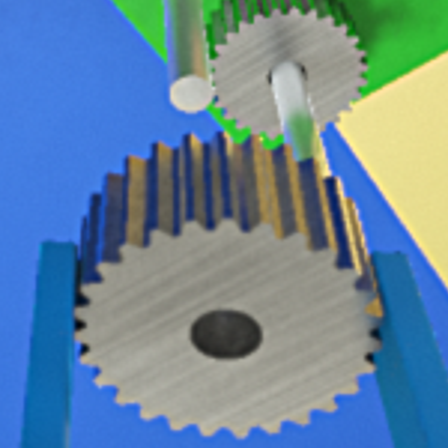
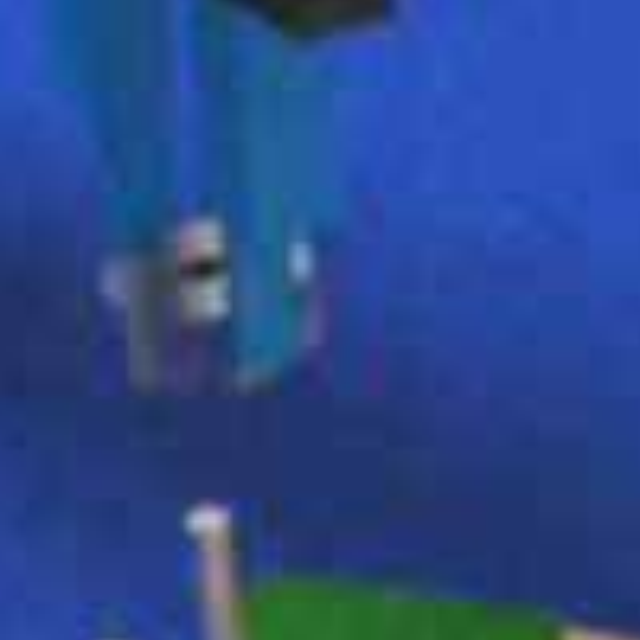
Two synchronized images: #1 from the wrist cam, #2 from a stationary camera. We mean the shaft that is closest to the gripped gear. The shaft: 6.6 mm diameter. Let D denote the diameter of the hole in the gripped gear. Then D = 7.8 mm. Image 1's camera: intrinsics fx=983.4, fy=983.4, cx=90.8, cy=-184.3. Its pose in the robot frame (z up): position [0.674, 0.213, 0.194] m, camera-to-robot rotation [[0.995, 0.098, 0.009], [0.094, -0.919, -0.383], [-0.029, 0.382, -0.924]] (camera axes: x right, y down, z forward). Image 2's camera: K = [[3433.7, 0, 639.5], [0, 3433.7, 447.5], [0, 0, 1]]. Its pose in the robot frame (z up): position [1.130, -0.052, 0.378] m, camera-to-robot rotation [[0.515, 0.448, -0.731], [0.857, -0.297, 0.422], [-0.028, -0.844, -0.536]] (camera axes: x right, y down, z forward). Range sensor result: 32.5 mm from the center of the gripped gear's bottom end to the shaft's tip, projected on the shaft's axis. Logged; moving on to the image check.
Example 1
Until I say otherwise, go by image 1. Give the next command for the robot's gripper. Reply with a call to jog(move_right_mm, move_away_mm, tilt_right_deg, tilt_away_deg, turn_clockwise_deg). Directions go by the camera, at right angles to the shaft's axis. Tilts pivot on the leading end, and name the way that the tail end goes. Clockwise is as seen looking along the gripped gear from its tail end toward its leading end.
jog(-1.6, 4.3, 2, -1, 0)
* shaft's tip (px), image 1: [191, 94]
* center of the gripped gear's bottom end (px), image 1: [219, 240]
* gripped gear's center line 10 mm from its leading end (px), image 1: [224, 313]
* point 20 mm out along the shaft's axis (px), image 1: [201, 191]
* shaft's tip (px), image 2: [208, 519]
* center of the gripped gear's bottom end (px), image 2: [216, 339]
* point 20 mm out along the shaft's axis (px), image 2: [196, 414]
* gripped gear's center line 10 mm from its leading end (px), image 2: [208, 284]
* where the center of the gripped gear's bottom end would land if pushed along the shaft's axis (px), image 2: [235, 513]
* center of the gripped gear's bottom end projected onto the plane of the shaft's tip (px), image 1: [199, 69]
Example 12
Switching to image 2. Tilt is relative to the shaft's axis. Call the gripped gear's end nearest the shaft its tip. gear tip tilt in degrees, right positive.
2
